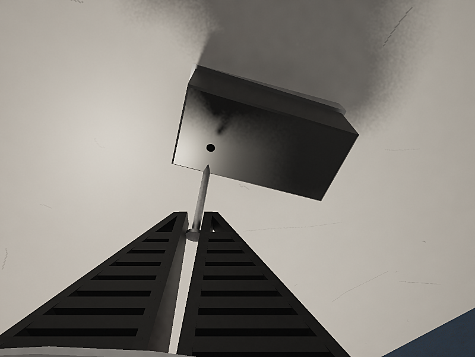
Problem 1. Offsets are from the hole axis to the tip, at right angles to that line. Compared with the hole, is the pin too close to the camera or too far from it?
Too far
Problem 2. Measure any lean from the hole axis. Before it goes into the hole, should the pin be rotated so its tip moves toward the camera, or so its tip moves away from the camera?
It should be rotated so its tip moves away from the camera.
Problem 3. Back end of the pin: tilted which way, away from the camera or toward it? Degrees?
Away from the camera, 14.2°
